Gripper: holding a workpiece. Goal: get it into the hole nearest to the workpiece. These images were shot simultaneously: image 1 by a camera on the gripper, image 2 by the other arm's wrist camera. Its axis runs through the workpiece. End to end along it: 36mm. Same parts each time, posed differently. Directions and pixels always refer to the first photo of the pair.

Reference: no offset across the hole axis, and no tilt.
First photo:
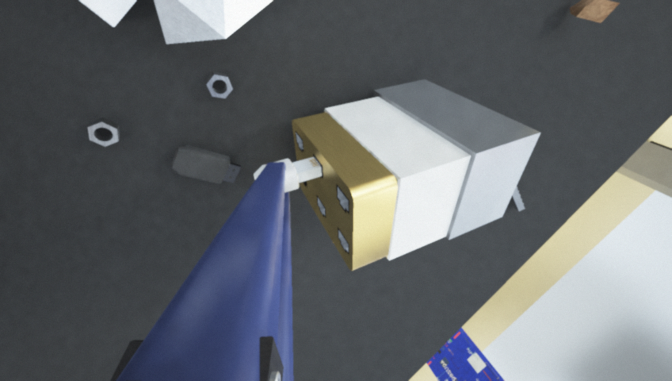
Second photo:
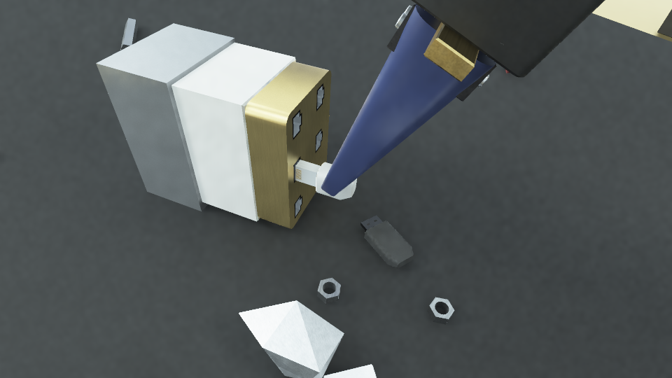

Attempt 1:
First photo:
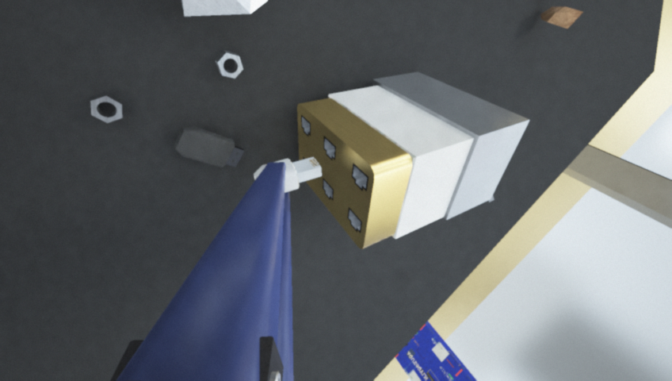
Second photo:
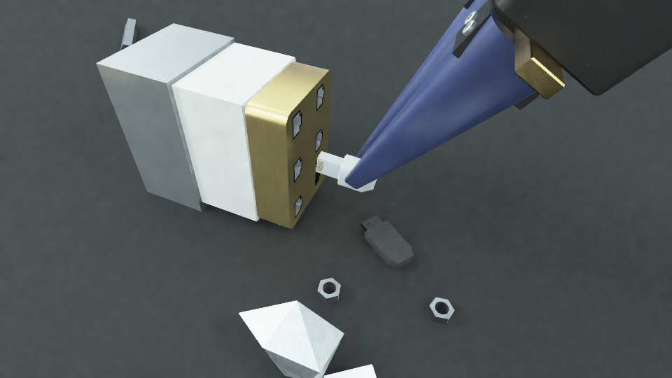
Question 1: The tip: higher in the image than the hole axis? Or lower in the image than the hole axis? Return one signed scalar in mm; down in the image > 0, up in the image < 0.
+9

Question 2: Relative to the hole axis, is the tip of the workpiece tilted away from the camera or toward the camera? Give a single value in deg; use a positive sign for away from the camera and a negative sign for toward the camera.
-6

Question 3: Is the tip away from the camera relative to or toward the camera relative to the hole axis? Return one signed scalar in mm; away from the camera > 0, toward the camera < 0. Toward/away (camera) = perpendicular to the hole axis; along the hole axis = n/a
-1

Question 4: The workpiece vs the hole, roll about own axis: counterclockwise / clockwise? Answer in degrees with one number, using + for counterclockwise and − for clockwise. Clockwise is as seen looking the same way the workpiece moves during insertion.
+2
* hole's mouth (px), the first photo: (329, 147)
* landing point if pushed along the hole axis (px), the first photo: (333, 161)
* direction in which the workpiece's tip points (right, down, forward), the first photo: [0.91, -0.28, 0.31]
